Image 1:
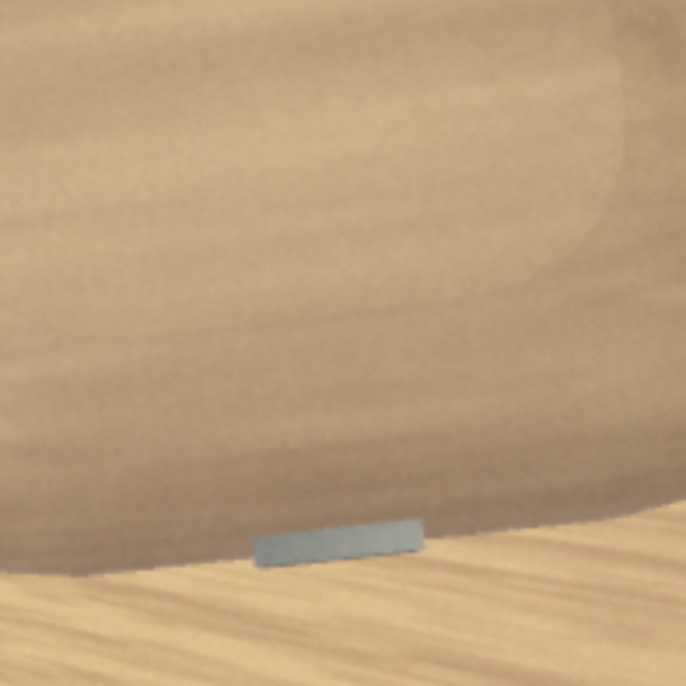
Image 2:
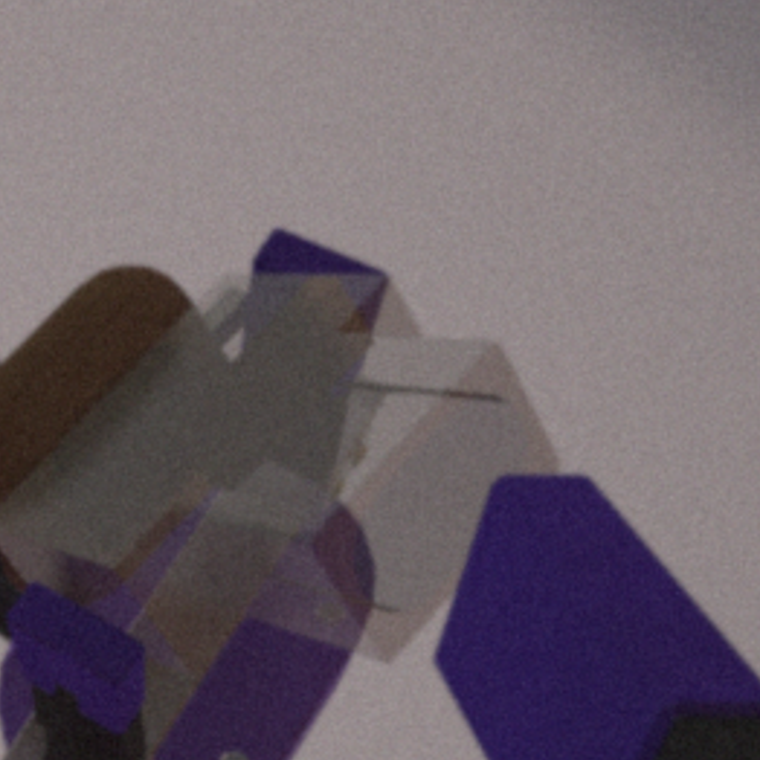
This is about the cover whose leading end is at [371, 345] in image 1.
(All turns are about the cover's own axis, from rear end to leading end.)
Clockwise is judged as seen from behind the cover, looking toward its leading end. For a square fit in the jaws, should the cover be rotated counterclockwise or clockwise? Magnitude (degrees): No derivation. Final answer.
clockwise, 7°
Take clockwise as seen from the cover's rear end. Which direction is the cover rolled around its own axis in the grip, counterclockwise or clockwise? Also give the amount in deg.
counterclockwise, 7°
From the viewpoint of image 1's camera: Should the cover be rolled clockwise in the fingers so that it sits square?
yes
